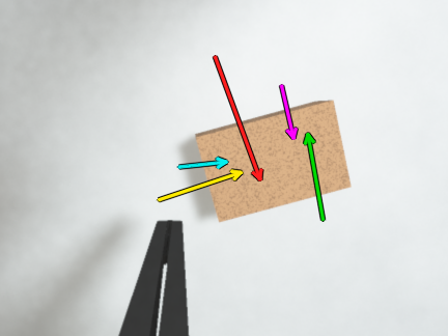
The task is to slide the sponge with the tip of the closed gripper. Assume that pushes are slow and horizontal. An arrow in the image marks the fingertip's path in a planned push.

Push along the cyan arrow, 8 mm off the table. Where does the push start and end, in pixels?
From [179, 166] to [226, 161]

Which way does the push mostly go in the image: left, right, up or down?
right

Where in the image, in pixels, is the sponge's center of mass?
[269, 159]

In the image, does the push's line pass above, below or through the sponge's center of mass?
Through it

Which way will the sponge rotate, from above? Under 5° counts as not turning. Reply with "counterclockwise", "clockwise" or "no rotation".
no rotation
